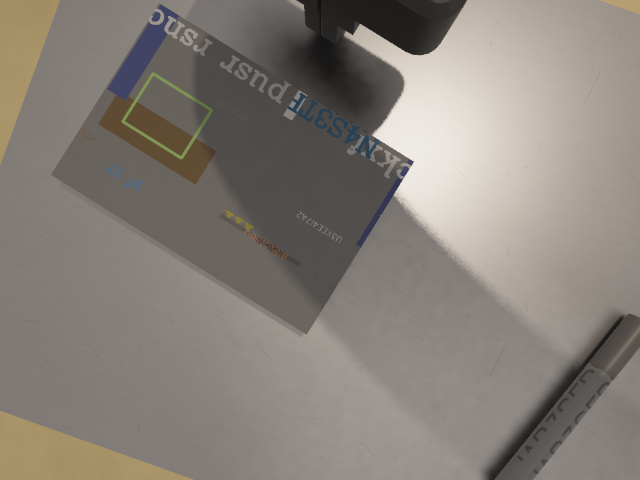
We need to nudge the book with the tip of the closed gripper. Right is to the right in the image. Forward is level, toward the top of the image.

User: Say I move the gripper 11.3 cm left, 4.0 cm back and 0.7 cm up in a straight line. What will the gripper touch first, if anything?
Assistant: The book
